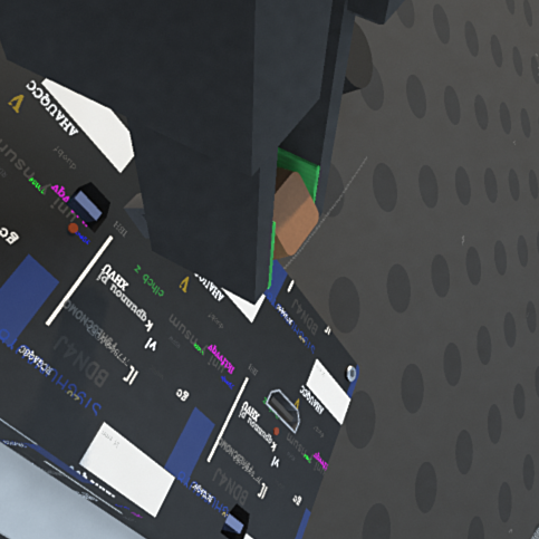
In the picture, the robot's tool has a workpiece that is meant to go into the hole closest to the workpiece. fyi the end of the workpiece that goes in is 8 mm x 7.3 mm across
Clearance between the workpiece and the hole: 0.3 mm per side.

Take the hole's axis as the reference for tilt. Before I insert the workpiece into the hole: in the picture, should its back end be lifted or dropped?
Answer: Lifted
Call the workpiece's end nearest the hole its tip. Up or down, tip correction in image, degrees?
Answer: Down 8°
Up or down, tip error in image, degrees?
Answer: Up 8°
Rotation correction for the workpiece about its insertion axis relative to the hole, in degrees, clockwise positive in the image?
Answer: -4
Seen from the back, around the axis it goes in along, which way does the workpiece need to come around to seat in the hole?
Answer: Counterclockwise
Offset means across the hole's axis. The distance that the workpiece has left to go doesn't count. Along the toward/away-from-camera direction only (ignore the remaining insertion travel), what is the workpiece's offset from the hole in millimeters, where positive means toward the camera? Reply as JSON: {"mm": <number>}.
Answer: {"mm": -5.2}
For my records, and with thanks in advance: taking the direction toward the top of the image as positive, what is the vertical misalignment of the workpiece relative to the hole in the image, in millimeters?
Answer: -3.8 mm
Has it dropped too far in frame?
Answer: Yes
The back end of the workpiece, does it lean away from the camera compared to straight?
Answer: No
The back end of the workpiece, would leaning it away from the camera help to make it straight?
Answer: Yes
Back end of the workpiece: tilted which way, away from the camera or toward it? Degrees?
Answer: Toward the camera, 4°
